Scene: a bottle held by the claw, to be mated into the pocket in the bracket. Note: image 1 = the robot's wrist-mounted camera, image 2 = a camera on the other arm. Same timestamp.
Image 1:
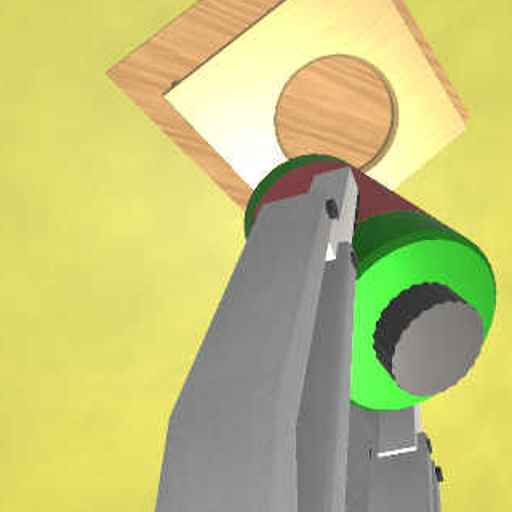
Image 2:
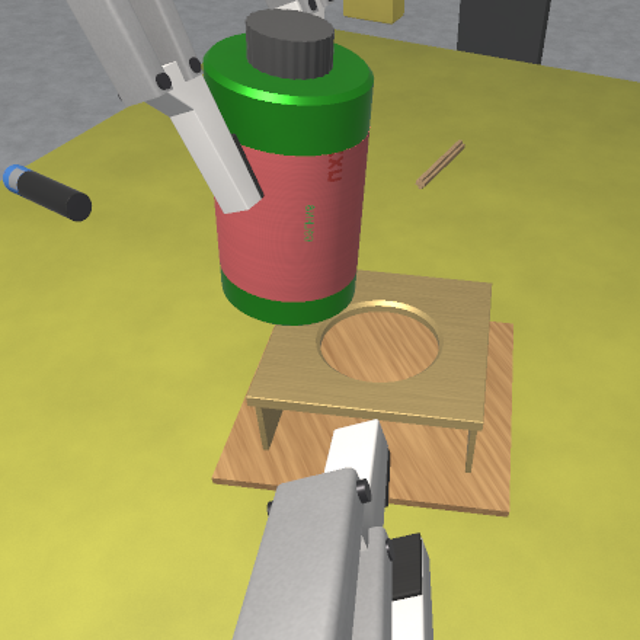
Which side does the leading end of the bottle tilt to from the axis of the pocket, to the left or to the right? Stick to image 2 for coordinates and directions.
Left

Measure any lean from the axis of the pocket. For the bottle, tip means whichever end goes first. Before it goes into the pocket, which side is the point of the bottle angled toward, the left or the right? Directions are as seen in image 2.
It's angled toward the left.

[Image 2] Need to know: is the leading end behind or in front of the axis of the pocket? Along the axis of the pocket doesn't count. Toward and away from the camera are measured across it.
In front

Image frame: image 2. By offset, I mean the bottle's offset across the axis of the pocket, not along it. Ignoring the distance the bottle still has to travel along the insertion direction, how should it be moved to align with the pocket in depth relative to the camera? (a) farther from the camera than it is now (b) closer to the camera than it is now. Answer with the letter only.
a

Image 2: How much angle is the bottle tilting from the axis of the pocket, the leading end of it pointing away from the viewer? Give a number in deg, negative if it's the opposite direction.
2

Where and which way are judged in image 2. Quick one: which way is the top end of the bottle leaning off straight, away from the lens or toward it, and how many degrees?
Toward the lens, 2°

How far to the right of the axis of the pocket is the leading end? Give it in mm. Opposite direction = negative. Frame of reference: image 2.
-41.6

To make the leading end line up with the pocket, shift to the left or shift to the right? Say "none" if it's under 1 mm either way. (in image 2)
Right
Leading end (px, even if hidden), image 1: (310, 217)
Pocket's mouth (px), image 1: (339, 120)
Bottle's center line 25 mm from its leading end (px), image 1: (330, 238)
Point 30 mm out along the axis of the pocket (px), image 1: (358, 136)
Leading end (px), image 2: (289, 286)
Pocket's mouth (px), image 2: (379, 338)
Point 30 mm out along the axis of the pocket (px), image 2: (379, 289)
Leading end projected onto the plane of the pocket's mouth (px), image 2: (296, 347)
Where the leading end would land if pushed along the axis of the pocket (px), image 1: (293, 189)

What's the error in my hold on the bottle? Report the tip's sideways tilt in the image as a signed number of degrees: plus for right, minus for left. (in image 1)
-5°

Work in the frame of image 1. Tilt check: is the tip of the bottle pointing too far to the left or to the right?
left

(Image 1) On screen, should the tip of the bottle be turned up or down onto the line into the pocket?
up

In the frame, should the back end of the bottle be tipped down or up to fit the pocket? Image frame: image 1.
down

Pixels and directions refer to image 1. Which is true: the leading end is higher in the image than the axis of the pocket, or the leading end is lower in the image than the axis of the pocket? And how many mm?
33.0 mm lower

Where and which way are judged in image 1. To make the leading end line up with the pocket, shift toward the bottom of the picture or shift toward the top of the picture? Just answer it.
Up
